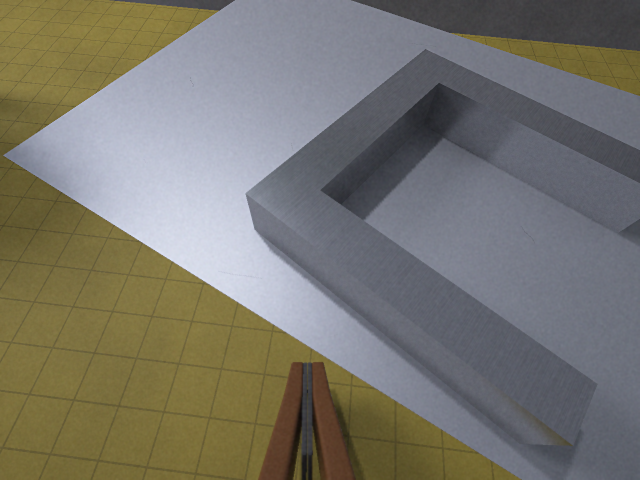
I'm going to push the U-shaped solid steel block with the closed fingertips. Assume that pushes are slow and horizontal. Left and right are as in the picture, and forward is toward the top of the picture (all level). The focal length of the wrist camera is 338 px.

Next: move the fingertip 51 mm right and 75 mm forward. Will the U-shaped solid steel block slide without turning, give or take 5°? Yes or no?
Yes

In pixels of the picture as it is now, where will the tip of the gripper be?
(407, 225)

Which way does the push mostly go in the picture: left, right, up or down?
up

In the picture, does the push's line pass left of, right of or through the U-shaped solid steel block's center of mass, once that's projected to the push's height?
Through it

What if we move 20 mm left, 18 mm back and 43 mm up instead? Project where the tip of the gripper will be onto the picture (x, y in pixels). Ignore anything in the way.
(233, 421)

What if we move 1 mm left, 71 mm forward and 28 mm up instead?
(308, 196)
